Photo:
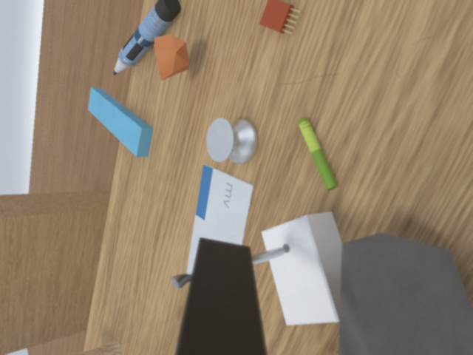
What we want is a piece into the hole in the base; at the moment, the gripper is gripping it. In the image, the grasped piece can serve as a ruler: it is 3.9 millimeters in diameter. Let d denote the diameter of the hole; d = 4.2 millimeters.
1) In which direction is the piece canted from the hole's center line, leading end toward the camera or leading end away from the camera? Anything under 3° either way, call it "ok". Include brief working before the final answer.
If it were straight, the piece would be seen about 43° from end-on
It's seen about 29° from end-on
Its tail end leans 43 - 29 = 14° toward the camera, so its leading end points away from the camera
=> away
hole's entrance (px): (286, 248)
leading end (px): (281, 251)
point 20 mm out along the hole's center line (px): (253, 255)
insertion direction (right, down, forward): [0.75, -0.01, 0.66]
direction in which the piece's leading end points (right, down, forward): [0.57, 0.04, 0.82]
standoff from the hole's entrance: 3.9 mm
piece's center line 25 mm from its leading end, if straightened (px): (238, 261)
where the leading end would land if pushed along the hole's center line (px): (287, 249)
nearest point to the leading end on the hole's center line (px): (280, 249)
